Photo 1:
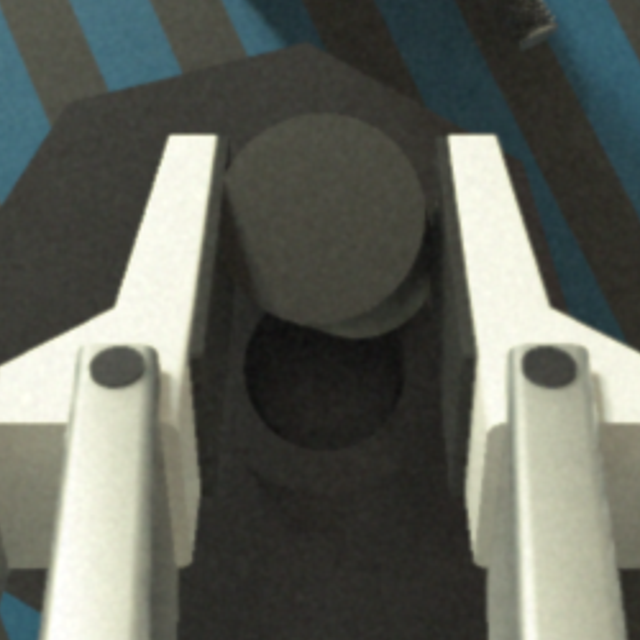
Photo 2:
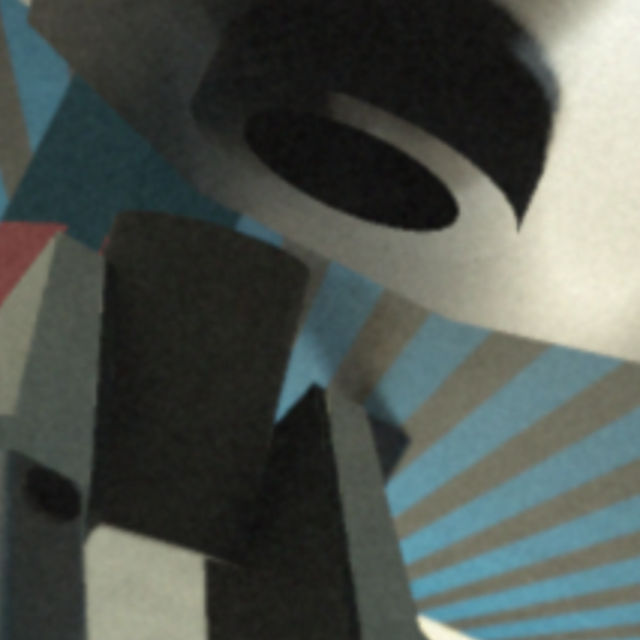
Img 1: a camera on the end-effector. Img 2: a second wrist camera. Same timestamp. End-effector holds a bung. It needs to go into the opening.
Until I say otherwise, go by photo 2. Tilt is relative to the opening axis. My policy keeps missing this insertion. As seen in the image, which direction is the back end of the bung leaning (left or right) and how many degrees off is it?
Right, 9 degrees
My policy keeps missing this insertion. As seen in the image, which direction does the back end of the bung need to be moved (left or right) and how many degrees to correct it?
Left, 9 degrees
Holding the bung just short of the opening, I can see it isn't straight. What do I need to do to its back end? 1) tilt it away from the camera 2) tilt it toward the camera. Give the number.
2
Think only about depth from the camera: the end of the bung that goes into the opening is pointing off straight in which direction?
Toward the camera
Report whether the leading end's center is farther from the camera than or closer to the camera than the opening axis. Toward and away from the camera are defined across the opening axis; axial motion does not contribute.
farther
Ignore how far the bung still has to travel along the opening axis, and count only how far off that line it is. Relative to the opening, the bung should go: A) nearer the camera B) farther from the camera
A
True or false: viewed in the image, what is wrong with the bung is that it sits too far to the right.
False
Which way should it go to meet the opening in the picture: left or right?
Right
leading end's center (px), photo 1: (358, 258)
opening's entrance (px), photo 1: (324, 368)
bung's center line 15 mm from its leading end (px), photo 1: (338, 238)
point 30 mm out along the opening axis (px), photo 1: (322, 349)
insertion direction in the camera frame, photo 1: [0.00, 0.21, 0.98]
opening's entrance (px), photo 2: (349, 173)
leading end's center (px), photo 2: (212, 247)
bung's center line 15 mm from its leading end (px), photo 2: (167, 399)
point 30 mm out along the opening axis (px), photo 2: (207, 481)
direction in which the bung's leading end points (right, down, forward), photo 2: [0.28, -0.95, 0.13]
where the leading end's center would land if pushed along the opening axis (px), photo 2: (248, 170)
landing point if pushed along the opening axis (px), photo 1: (356, 268)
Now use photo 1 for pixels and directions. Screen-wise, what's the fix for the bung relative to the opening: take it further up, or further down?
Take it further down on the screen.
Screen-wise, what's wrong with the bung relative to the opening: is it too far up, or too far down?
It's too far up on the screen.
